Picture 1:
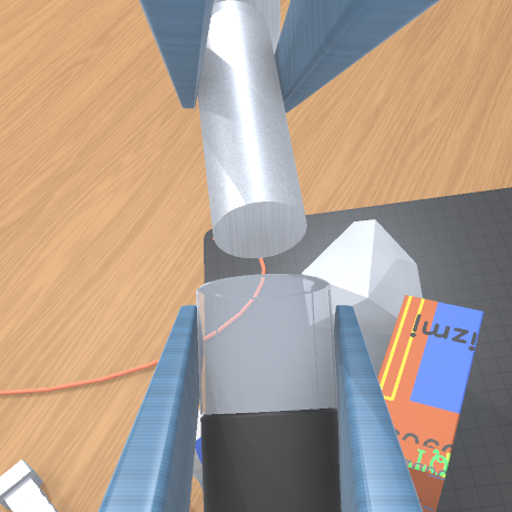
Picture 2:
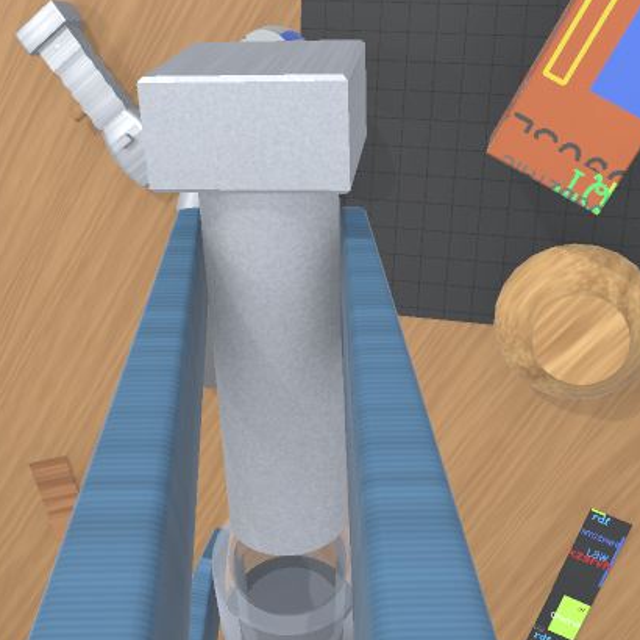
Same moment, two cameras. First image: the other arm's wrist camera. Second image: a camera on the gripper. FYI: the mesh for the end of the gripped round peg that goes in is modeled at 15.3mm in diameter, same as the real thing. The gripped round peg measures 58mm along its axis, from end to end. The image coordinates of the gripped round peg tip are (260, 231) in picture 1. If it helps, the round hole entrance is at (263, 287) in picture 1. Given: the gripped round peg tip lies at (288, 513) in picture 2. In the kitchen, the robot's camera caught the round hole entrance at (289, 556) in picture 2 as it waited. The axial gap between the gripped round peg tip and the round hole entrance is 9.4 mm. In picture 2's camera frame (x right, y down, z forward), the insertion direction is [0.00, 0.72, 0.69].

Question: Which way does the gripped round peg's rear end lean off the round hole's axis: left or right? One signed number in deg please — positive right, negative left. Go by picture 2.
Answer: -1
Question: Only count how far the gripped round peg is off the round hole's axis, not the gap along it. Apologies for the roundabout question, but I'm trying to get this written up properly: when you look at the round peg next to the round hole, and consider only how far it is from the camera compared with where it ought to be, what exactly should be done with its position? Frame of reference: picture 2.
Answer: Move it closer to the camera
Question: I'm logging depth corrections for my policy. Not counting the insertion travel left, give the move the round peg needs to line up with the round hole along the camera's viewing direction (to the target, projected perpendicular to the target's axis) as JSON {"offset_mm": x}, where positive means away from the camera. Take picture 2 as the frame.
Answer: {"offset_mm": -1}
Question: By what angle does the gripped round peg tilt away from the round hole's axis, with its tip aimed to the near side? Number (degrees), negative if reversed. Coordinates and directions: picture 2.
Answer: +20
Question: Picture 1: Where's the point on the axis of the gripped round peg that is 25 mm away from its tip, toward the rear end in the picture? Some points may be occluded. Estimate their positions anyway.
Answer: (243, 118)
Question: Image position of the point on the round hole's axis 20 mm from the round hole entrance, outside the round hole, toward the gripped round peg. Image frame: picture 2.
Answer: (286, 474)
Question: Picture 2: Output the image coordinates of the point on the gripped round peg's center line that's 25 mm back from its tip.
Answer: (278, 343)
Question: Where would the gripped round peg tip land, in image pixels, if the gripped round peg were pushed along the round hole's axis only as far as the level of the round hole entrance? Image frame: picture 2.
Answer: (290, 549)
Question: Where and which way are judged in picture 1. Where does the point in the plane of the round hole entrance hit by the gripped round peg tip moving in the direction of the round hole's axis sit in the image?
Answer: (263, 288)
